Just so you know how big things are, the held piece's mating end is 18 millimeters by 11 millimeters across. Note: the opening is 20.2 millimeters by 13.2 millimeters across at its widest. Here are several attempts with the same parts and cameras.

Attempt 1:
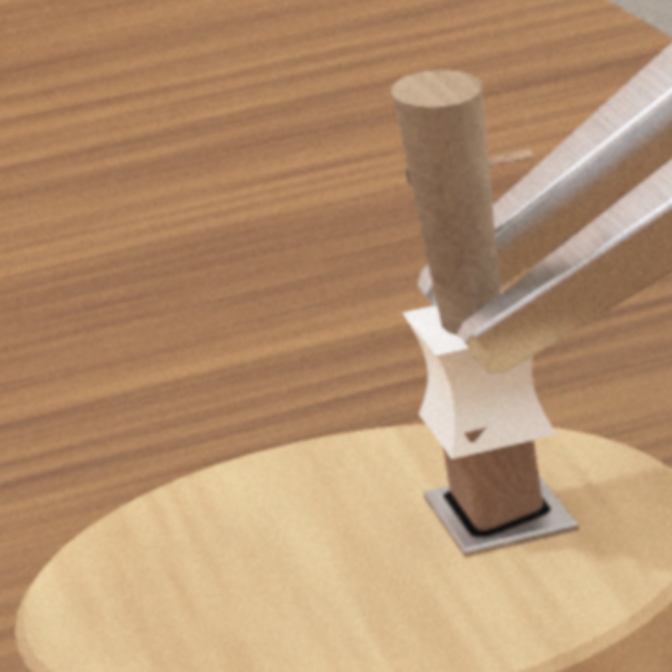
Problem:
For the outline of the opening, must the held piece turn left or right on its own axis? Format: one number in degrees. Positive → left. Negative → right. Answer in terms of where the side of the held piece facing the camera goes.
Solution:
0
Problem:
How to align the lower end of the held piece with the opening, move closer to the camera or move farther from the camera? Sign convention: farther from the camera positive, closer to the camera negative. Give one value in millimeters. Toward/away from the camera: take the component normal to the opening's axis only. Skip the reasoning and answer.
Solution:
0.0
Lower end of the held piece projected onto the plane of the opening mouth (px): (499, 505)
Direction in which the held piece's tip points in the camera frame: [0.10, 0.92, 0.37]

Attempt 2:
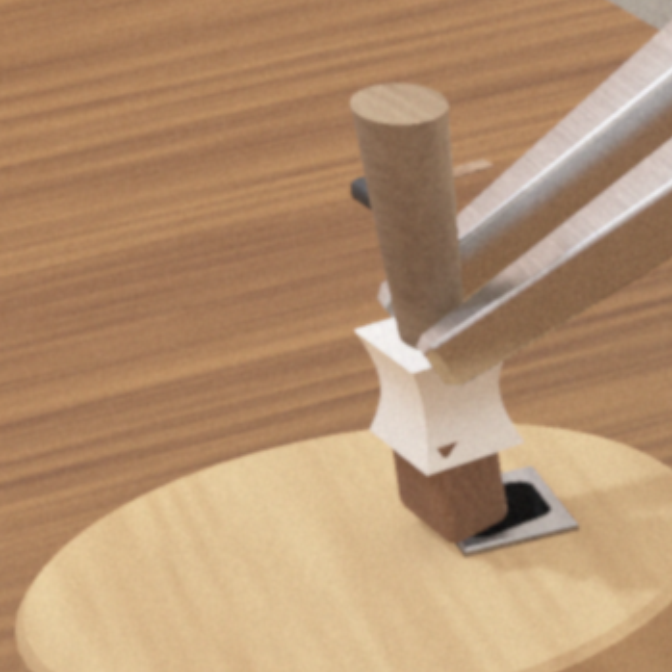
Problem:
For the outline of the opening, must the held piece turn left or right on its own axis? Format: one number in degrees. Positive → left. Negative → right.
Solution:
11
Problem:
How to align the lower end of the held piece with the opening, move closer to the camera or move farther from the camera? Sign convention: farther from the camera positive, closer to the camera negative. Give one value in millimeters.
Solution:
3.0
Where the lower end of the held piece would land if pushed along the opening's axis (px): (458, 520)
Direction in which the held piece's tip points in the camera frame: [0.08, 0.90, 0.42]

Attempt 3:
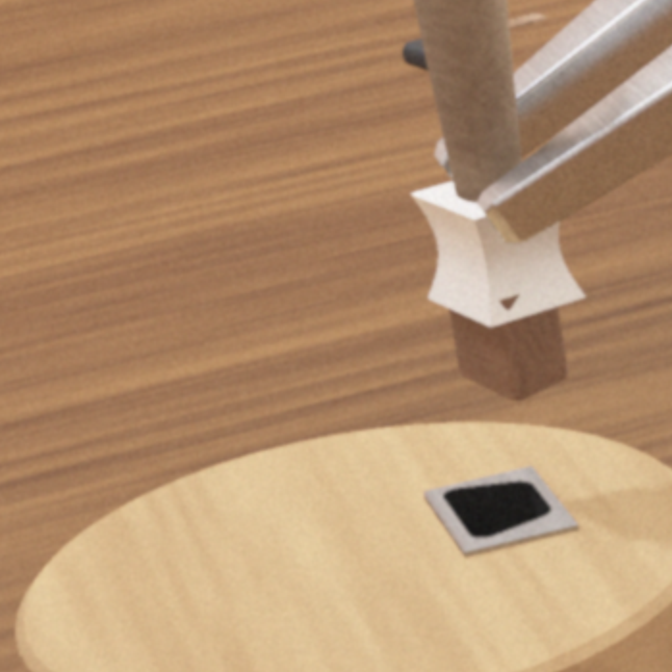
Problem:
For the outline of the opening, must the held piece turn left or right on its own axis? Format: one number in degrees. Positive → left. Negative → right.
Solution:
14
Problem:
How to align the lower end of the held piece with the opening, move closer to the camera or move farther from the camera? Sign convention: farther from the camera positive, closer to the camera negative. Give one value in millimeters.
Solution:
-1.3
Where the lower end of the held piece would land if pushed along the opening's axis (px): (535, 496)
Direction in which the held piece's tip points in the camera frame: [0.11, 0.93, 0.34]
